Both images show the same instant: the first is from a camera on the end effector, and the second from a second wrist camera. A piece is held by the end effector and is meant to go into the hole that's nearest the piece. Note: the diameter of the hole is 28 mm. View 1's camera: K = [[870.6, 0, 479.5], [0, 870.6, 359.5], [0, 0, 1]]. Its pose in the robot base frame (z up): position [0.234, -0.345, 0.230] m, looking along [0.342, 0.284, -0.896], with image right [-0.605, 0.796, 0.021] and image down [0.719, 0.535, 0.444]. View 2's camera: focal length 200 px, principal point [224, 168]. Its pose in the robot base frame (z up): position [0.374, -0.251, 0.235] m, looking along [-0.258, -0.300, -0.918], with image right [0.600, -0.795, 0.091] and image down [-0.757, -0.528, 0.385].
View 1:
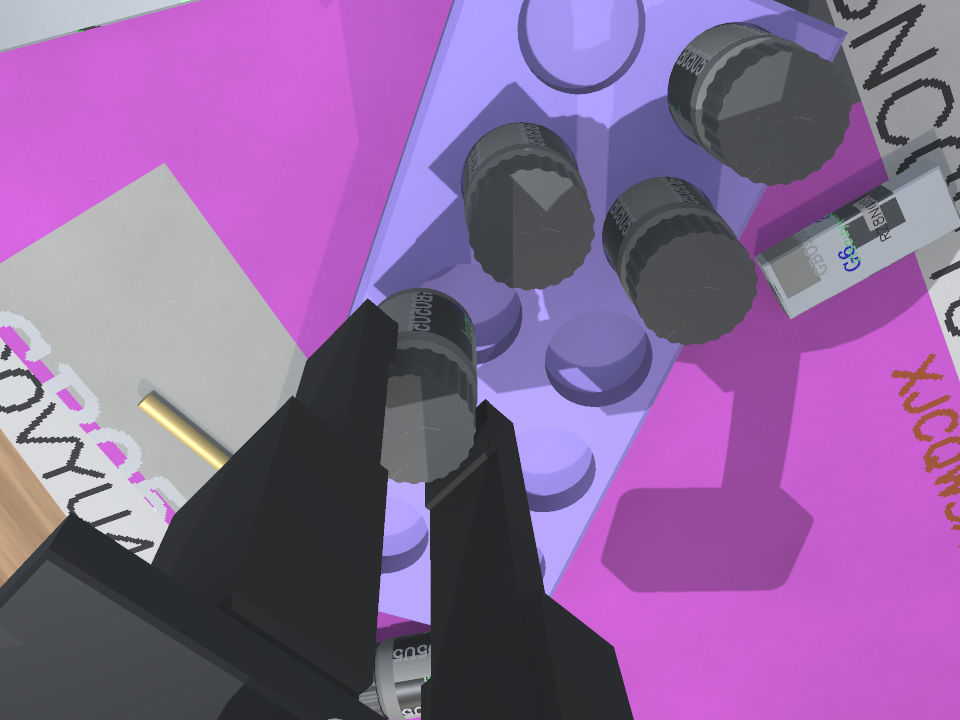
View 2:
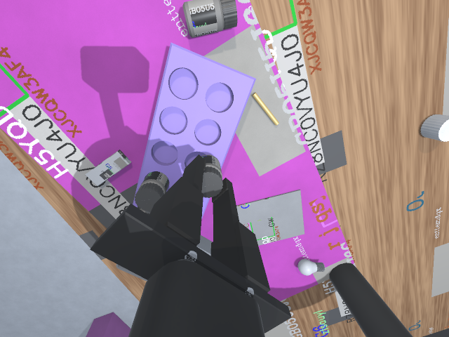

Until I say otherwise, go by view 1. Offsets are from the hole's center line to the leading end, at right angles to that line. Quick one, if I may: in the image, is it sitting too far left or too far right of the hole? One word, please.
left
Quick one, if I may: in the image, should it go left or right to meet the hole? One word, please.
right
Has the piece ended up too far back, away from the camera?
Yes
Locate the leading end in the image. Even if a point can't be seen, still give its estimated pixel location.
[421, 335]
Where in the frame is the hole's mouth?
[467, 316]
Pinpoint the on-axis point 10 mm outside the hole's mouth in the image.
[467, 332]
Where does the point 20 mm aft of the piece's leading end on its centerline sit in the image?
[417, 373]
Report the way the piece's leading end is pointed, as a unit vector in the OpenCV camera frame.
[-0.02, -0.44, 0.90]
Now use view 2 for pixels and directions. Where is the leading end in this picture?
[207, 165]
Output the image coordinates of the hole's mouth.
[197, 163]
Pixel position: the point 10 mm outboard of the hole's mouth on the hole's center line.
[197, 166]
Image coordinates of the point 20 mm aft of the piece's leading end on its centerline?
[208, 173]
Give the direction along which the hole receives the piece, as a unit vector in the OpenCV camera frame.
[-0.09, -0.39, 0.92]
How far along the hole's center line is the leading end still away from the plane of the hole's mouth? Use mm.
9.7 mm
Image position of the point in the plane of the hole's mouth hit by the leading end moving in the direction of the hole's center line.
[207, 162]
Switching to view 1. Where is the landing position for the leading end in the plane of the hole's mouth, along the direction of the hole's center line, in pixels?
[422, 319]
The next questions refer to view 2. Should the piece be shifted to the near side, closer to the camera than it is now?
No
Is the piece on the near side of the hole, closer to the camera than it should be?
Yes
